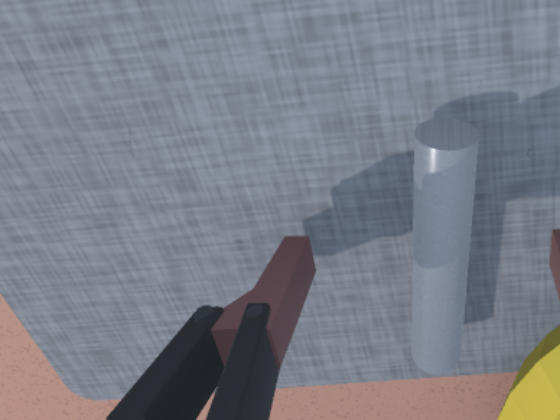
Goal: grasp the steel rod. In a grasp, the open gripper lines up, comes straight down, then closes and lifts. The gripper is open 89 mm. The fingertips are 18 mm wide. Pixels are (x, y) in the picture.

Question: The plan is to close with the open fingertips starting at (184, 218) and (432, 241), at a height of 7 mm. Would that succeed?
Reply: No
